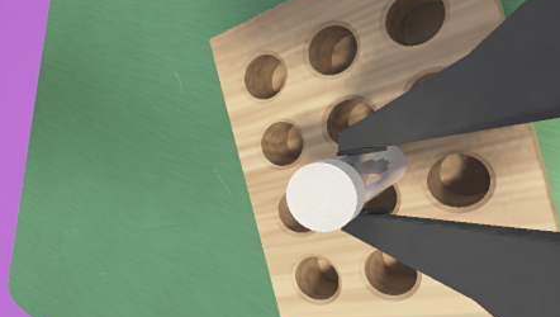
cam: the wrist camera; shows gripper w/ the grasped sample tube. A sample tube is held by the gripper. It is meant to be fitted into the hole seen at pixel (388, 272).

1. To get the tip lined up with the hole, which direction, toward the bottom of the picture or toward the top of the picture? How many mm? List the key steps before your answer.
Tip at [384, 163], hole at [388, 272]
Gap along the axis ≈ 0.4 mm
Pushed straight in, it lands at [384, 163]
Its miss has a component of 107.8 px toward the top of the picture
Scale that way ≈ 2.77 px/mm
Offset = 107.8 / 2.77 = 38.9 mm
So: down, 38.9 mm
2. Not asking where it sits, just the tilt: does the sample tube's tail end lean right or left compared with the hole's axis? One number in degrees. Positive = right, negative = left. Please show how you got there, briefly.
Tip at [384, 163]
50 mm back along its center line: [337, 188]
If it were straight, that would be at [337, 181]
The difference has a component of 0.6 px right
At about 3.81 px/mm, that's 0.6 / 3.81 = 0.2 mm
Its tail end leans asin(0.2 / 50) = 0° that way
So: 0
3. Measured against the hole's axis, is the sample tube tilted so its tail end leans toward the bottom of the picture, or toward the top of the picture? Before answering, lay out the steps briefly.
Tip at [384, 163]
50 mm back along its center line: [337, 188]
If it were straight, that would be at [337, 181]
The difference has a component of 6.5 px toward the bottom of the picture
At about 3.68 px/mm, that's 6.5 / 3.68 = 1.8 mm
Its tail end leans asin(1.8 / 50) = 2° that way, so its tip points toward the top of the picture
So: down
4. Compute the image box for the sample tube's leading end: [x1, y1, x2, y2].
[364, 145, 404, 182]
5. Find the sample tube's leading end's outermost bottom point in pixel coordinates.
[382, 182]
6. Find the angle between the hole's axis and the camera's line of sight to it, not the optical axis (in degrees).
21°
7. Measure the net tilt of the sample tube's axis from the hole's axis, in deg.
2°
